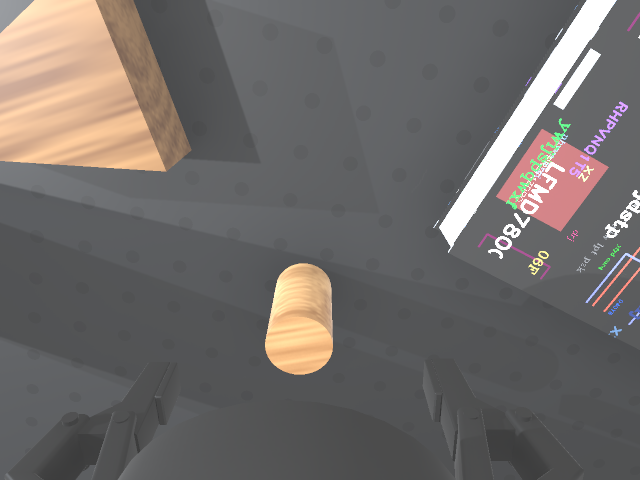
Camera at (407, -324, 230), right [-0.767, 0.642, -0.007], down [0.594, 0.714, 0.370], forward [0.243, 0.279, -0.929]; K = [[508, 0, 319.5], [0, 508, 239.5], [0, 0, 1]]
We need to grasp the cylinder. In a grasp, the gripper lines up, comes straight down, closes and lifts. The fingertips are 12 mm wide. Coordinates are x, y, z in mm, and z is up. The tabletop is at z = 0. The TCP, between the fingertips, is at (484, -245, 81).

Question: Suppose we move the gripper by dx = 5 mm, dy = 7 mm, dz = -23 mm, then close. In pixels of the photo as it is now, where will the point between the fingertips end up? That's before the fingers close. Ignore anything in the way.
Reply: (304, 356)

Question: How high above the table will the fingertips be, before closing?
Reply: 59 mm

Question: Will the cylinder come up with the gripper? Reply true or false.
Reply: false
